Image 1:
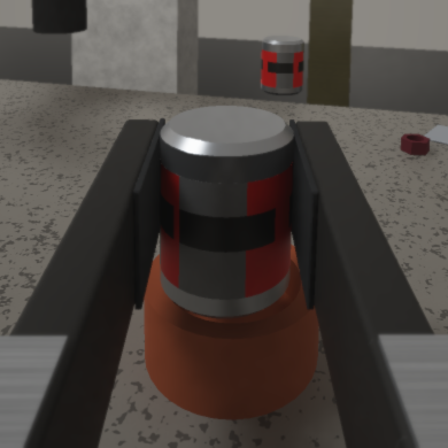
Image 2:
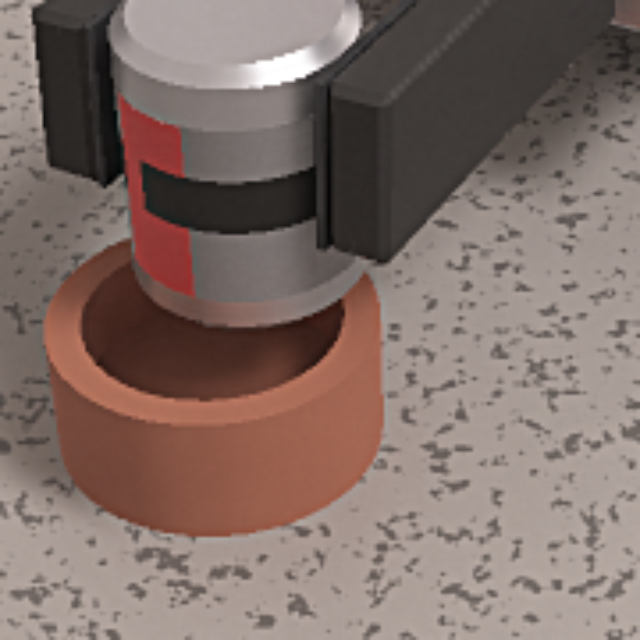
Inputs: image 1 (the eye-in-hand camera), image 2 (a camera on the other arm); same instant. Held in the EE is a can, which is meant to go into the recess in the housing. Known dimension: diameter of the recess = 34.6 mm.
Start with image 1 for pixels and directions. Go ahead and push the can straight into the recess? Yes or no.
No. Shift the can 2 mm right and 7 mm away from the camera. Then push it straight in.
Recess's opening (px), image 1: [232, 275]
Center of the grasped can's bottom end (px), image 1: [225, 280]
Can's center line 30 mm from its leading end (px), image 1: [226, 158]
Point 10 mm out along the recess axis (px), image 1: [233, 238]
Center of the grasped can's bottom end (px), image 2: [251, 267]
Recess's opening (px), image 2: [212, 316]
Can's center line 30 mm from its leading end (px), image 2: [238, 70]
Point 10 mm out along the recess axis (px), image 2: [206, 254]
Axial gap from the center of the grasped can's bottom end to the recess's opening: 4 mm
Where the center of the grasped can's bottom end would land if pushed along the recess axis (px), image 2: [253, 289]
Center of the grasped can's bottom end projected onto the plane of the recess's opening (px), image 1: [224, 294]
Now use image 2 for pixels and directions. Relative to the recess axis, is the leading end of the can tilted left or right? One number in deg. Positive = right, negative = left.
0
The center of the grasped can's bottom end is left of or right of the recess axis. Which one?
Right
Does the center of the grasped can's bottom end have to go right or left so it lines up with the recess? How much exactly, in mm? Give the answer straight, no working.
Left, 6 mm
